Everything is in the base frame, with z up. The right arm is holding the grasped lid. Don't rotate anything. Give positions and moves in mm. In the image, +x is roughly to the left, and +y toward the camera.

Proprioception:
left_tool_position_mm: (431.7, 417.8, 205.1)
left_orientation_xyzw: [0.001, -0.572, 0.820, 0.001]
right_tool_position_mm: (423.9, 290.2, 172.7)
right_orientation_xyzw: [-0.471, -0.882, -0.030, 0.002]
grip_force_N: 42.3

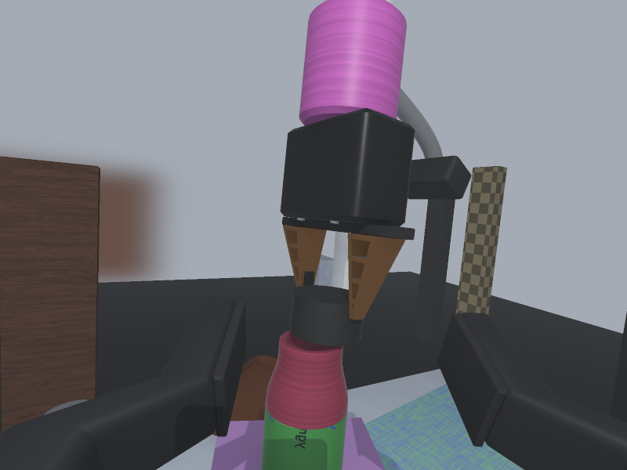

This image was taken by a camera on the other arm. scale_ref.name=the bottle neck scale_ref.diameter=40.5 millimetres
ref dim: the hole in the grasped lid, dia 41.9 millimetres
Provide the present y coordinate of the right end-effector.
290.2
